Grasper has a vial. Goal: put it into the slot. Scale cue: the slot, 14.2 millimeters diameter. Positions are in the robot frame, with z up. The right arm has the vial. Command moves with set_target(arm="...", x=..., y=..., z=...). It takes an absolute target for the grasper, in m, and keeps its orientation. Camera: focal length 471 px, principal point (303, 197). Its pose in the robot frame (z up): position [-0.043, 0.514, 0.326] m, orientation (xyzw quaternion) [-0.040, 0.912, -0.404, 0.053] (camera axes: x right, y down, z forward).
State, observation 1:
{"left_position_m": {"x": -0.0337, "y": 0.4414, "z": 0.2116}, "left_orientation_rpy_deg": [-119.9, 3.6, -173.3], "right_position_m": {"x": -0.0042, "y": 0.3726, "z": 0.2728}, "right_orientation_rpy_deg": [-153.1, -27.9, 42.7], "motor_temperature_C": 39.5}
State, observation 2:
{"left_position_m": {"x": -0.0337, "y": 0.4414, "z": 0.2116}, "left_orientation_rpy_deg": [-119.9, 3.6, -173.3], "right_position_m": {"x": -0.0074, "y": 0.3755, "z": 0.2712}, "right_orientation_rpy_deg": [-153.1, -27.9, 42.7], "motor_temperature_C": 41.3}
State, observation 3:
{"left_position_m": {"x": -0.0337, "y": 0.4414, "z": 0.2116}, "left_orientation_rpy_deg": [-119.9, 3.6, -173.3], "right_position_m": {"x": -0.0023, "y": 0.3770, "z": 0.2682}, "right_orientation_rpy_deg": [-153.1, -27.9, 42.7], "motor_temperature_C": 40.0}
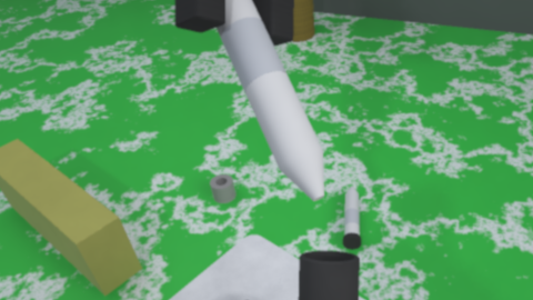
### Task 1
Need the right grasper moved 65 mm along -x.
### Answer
set_target(arm="right", x=-0.0673, y=0.3770, z=0.2682)
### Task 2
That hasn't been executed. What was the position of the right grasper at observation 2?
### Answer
{"x": -0.0074, "y": 0.3755, "z": 0.2712}
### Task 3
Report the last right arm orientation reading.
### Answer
[-153.1, -27.9, 42.7]
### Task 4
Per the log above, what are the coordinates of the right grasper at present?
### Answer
{"x": -0.0023, "y": 0.3770, "z": 0.2682}
